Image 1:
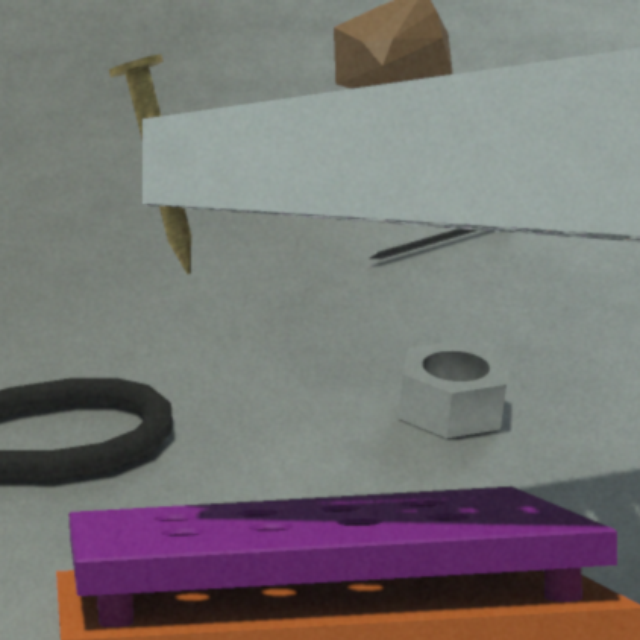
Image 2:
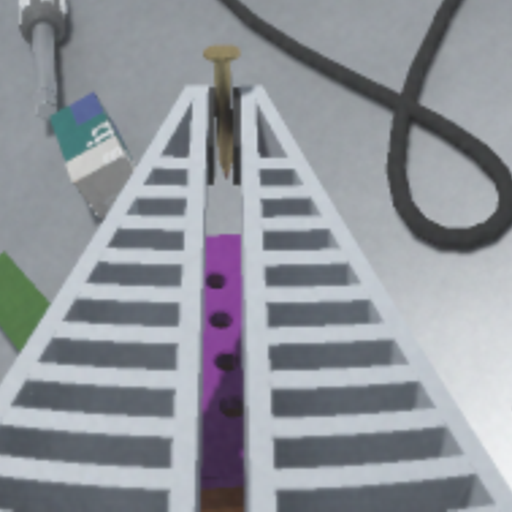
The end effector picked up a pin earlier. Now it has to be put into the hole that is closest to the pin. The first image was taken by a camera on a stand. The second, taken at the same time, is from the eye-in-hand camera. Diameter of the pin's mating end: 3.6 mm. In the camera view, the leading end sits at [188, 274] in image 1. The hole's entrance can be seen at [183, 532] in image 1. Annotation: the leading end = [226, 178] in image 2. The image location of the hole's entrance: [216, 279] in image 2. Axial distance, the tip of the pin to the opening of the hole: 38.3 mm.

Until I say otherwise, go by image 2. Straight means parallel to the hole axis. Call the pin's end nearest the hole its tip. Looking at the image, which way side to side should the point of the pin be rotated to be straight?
Left
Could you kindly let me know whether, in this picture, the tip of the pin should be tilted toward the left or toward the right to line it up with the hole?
The tip should be tilted toward the left.
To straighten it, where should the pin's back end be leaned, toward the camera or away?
It should be leaned toward the camera.
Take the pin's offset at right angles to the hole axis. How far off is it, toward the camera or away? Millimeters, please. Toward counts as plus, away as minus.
+2.5 mm
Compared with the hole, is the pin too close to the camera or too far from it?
Too close
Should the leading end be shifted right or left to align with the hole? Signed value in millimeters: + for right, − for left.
-1.3
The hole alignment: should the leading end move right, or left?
left
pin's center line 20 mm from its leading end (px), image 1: [154, 140]
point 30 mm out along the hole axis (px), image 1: [173, 332]
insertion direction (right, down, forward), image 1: [0.06, 0.99, 0.12]
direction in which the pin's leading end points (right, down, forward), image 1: [0.27, 0.95, 0.16]
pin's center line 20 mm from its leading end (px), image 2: [223, 99]
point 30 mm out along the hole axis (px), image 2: [220, 197]
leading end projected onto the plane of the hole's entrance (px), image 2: [220, 287]
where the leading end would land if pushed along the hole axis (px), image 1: [200, 530]
